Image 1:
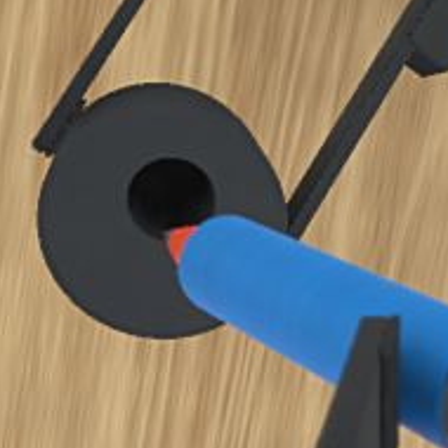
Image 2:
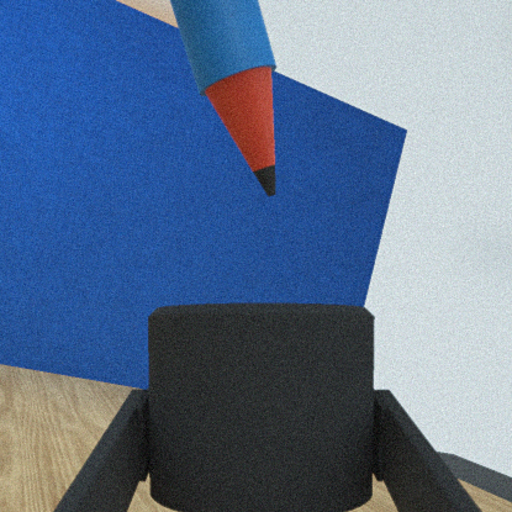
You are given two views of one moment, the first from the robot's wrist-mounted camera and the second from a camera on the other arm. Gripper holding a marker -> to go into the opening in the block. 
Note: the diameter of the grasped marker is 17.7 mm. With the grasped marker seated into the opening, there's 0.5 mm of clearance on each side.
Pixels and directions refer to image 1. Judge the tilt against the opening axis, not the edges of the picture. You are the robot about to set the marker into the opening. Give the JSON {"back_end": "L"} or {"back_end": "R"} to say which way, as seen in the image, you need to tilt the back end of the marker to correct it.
{"back_end": "L"}
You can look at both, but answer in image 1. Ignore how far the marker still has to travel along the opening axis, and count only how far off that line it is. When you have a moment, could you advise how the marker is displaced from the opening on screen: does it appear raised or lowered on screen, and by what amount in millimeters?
Lowered, 1.6 mm
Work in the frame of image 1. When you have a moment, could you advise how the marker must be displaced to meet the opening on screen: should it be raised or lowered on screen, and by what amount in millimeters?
Raised, 1.6 mm
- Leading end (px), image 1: [167, 235]
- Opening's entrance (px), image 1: [171, 200]
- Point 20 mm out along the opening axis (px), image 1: [174, 220]
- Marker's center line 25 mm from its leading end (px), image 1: [225, 264]
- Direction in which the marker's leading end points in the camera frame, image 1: [-0.61, -0.25, 0.75]
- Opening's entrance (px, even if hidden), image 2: [270, 307]
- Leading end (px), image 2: [272, 195]
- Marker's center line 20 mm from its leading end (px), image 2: [245, 105]
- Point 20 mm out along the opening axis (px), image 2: [270, 218]
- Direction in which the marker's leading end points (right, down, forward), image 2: [0.31, 0.92, 0.26]
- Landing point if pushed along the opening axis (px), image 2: [272, 308]
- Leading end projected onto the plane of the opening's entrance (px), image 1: [164, 208]
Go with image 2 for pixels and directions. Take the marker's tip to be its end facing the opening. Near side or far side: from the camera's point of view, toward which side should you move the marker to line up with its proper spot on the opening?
Near side
